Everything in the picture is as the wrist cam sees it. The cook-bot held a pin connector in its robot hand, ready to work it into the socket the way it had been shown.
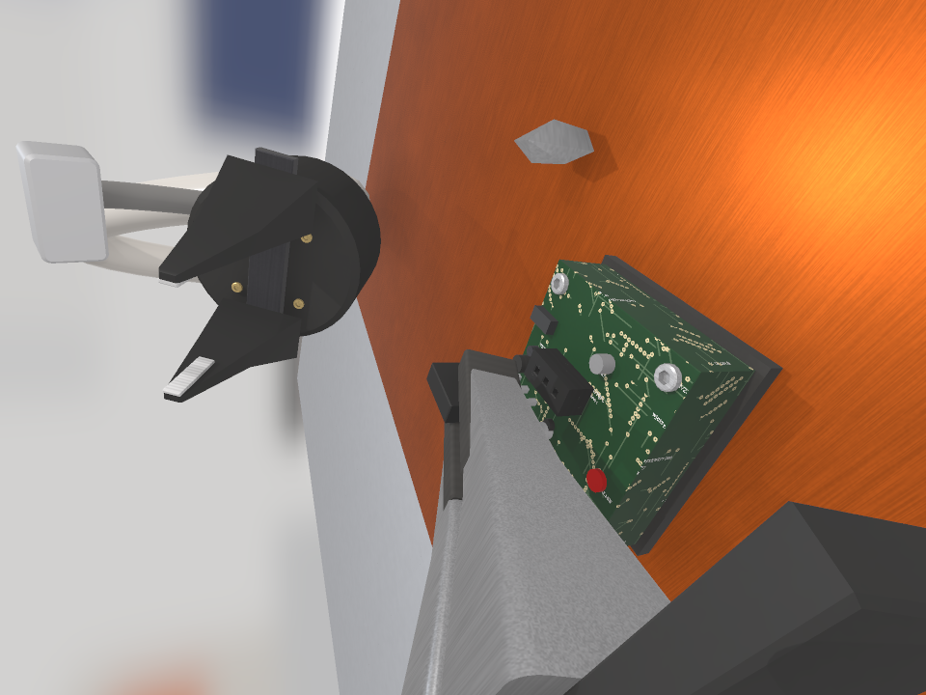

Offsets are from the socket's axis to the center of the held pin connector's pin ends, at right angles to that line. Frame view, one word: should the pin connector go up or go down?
up

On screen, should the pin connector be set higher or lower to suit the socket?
higher

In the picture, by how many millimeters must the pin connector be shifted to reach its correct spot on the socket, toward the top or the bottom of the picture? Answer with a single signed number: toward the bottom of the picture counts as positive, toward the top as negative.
-2.1 mm

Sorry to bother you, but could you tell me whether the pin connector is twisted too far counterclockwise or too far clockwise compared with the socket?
Clockwise

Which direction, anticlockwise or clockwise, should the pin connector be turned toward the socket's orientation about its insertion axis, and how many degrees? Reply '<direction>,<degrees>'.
anticlockwise,6

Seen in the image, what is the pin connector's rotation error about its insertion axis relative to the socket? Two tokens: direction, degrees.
clockwise 6

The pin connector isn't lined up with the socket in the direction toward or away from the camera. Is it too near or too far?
Too far

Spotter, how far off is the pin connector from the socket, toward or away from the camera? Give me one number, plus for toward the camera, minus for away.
-4.1 mm
